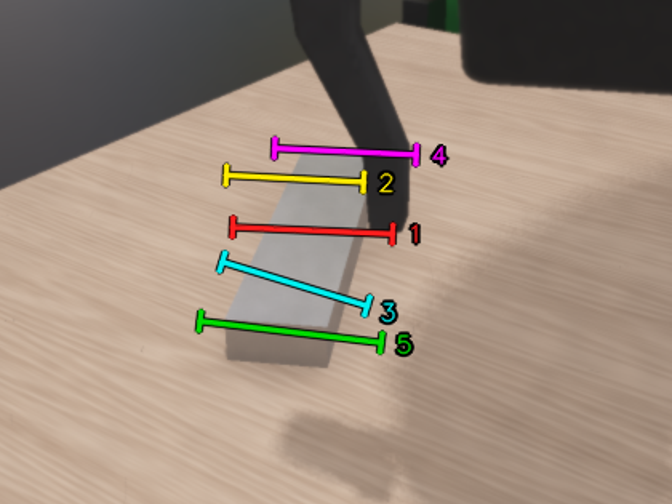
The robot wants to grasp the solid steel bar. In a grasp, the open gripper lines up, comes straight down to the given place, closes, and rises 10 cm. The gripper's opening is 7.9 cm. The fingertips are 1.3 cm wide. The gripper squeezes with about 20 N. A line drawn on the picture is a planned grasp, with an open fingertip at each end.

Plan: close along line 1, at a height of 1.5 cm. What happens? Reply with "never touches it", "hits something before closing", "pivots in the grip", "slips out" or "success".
success
